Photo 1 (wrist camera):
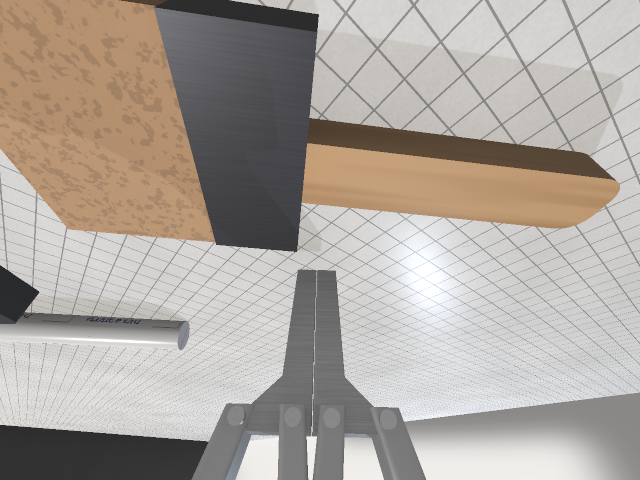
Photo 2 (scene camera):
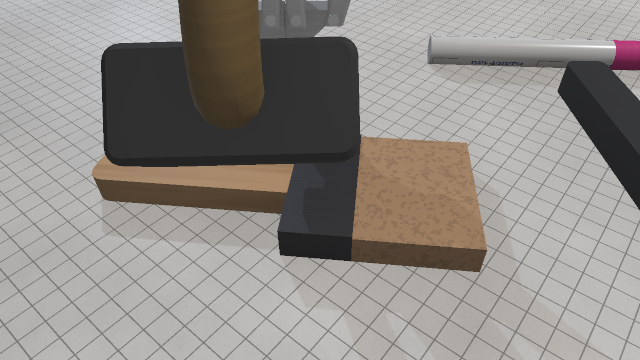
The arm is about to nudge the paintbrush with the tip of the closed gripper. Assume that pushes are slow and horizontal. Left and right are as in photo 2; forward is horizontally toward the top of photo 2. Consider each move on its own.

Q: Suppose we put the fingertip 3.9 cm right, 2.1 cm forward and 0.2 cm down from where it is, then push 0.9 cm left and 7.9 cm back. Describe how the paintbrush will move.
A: It slides, and turns clockwise by about 20° (seen from above).

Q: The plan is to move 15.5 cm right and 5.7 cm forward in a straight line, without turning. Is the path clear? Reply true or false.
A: false

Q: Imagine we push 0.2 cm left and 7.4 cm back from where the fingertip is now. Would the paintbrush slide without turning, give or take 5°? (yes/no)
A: no

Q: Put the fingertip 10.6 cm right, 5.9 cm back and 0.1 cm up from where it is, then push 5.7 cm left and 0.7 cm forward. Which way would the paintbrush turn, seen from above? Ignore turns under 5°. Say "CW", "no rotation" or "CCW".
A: no rotation

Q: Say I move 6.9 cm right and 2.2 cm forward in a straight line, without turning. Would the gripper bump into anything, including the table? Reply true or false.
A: false

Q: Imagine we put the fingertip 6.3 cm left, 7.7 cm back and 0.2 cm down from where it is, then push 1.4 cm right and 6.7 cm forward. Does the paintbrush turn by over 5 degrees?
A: Yes.

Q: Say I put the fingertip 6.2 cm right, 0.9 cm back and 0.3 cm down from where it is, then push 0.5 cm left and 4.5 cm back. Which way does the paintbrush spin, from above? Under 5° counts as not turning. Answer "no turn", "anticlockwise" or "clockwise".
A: clockwise

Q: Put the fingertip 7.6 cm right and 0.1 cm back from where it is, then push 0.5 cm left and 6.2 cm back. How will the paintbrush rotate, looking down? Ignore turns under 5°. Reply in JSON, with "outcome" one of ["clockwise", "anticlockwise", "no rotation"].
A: {"outcome": "clockwise"}

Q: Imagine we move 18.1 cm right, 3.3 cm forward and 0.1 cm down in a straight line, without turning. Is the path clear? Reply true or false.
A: false

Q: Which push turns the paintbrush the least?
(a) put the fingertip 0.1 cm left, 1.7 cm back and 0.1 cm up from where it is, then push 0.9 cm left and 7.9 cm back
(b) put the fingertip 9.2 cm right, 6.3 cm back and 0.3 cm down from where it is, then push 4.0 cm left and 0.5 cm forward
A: (b)
